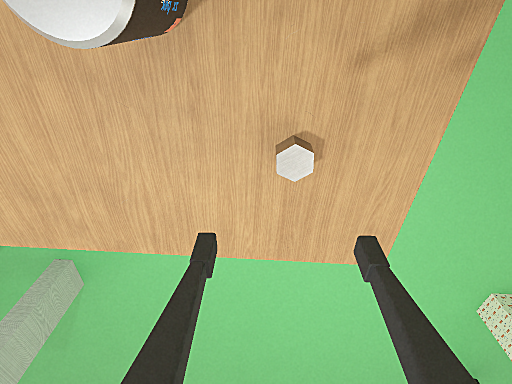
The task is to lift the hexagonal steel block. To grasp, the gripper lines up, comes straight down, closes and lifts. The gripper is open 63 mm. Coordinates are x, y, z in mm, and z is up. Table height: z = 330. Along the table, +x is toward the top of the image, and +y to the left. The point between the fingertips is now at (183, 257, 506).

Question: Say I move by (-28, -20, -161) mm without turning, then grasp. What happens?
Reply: It's held firmly, and lifts cleanly.

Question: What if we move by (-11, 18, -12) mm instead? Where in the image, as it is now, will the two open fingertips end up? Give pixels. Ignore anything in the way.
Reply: (187, 238) and (308, 241)

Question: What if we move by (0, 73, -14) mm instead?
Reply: (79, 218) and (201, 220)

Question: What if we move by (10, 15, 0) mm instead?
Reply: (182, 223) and (325, 226)

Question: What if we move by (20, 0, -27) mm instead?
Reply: (222, 174) and (348, 175)
